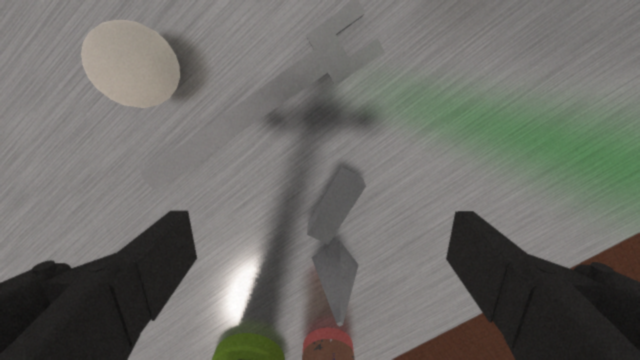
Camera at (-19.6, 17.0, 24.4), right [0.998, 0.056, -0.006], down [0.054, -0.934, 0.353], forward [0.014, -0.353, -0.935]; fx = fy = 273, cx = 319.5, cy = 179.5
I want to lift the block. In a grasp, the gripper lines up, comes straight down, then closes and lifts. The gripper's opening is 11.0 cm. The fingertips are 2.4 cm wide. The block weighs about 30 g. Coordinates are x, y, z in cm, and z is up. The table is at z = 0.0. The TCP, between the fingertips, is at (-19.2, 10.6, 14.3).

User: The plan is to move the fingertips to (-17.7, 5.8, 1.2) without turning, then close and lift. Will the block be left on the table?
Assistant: No

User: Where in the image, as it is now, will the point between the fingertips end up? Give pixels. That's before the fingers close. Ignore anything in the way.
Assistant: (334, 204)

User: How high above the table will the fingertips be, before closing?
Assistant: 1.2 cm

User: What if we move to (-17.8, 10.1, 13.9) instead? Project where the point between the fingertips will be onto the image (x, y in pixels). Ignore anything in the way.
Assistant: (352, 241)

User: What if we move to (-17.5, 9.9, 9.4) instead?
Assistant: (348, 203)

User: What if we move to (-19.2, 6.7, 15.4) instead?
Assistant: (316, 326)

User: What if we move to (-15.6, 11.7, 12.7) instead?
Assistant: (399, 200)

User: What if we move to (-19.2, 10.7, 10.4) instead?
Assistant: (321, 196)

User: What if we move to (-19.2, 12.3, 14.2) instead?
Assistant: (323, 197)

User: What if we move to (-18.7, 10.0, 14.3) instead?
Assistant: (332, 249)

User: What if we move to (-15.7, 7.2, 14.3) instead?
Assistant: (390, 301)
